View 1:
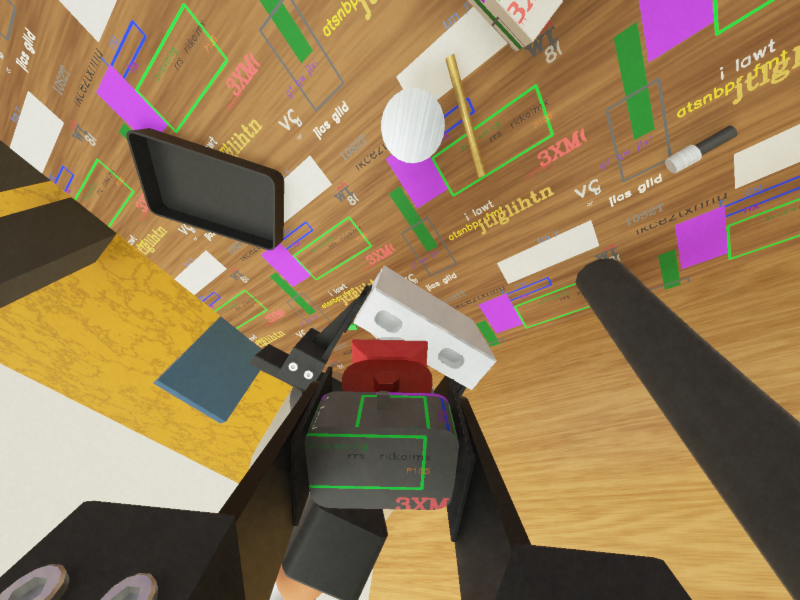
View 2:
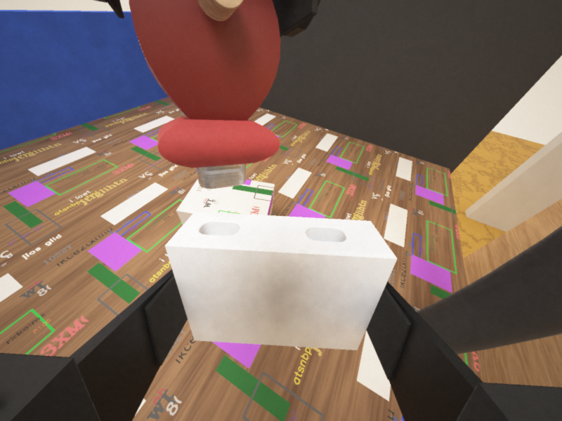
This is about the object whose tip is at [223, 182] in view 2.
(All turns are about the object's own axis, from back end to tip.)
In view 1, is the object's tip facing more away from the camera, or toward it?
away
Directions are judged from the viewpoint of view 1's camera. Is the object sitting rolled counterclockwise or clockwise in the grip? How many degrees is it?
4 degrees counterclockwise
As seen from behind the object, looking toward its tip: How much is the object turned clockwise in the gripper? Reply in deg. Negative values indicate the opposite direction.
-4
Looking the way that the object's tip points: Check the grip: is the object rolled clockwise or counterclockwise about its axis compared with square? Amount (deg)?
4 degrees counterclockwise
